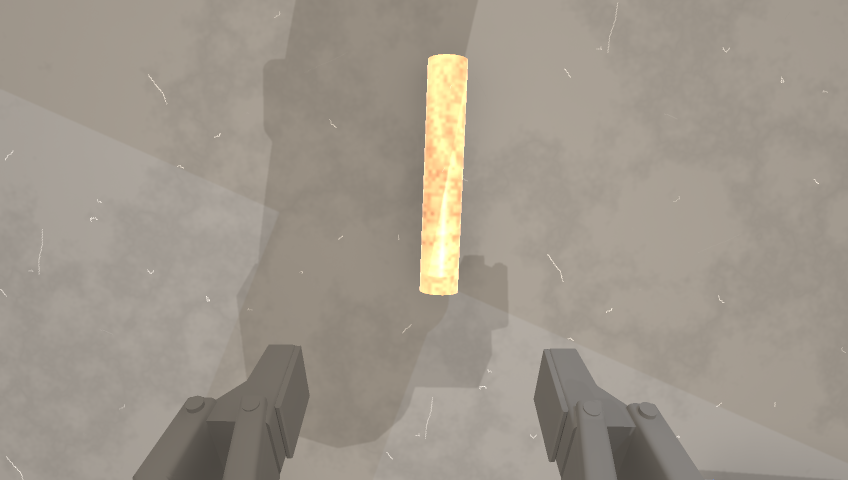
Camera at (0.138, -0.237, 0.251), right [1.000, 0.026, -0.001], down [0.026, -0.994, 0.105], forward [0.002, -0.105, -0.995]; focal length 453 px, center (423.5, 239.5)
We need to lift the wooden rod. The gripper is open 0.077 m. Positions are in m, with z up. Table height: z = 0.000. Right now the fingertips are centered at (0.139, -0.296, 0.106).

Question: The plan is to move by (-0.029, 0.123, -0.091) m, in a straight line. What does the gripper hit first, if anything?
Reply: The wooden rod

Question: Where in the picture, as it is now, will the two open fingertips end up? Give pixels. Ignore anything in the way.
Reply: (295, 63) and (448, 65)

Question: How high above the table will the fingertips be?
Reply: 0.015 m
